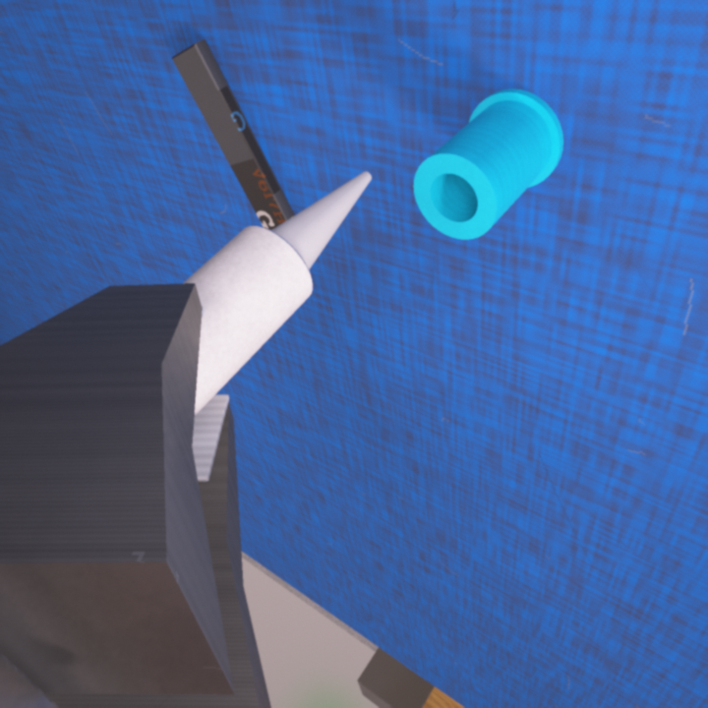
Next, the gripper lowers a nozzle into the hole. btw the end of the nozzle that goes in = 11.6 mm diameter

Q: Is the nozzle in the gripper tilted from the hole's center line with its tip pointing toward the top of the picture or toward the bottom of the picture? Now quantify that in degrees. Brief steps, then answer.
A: Tip at (367, 176)
30 mm back along its center line: (279, 260)
If it were straight, that would be at (277, 248)
The difference has a component of 10.2 px toward the bottom of the picture
At about 5.27 px/mm, that's 10.2 / 5.27 = 1.9 mm
Its tail end leans asin(1.9 / 30) = 4° that way, so its tip points toward the top of the picture
Final answer: 4 degrees up
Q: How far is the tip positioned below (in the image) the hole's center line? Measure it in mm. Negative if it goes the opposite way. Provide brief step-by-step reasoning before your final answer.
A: Tip at (367, 176), hole at (453, 198)
Gap along the axis ≈ 19.3 mm
Pushed straight in, it lands at (414, 138)
Its miss has a component of 71.2 px toward the top of the picture
Scale that way ≈ 4.24 px/mm
Offset = 71.2 / 4.24 = 16.8 mm
Final answer: -16.8
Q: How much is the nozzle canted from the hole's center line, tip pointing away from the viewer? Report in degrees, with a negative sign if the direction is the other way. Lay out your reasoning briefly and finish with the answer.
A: Tip at (367, 176)
30 mm back along its center line: (279, 260)
If it were straight, that would be at (277, 248)
The difference has a component of 6.7 px away from the viewer
At about 2.83 px/mm, that's 6.7 / 2.83 = 2.4 mm
Its tail end leans asin(2.4 / 30) = 5° that way, so its tip points toward the viewer
Final answer: -5
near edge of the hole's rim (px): (470, 185)
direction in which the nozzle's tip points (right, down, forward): [0.58, -0.68, 0.46]
